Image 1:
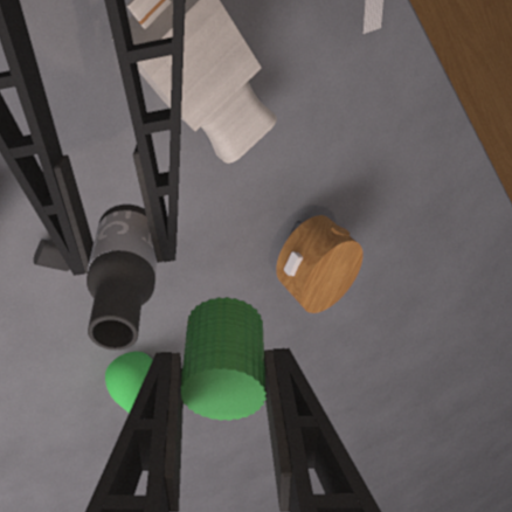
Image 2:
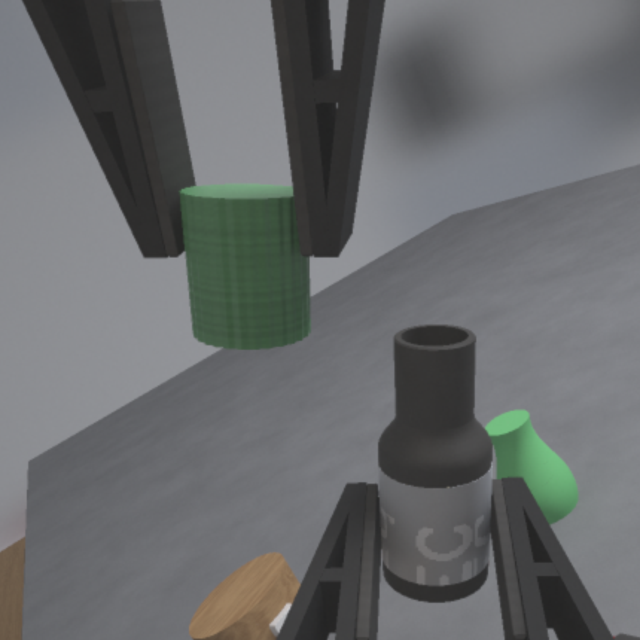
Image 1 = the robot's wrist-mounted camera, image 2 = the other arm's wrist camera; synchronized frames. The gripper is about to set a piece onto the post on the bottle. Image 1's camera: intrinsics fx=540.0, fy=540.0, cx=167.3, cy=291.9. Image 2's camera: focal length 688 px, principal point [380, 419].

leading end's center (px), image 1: [224, 324]
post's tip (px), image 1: [112, 334]
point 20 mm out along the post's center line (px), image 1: [103, 393]
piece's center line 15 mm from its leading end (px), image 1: [223, 369]
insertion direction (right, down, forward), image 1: [0.04, -0.68, 0.73]
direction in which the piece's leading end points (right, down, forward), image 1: [0.10, -0.68, 0.73]
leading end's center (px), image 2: [252, 331]
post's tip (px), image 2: [434, 335]
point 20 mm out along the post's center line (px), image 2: [434, 214]
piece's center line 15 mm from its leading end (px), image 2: [247, 242]
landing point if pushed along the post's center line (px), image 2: [253, 340]
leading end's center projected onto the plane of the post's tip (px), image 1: [224, 319]

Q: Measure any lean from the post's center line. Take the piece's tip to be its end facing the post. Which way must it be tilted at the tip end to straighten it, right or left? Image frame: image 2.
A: right

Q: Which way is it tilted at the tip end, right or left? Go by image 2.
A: left

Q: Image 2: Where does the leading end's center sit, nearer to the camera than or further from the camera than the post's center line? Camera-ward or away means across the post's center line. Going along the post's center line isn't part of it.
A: further

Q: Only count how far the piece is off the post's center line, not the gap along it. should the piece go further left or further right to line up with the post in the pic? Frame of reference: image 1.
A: further left

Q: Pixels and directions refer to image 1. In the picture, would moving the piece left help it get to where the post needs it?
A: Yes
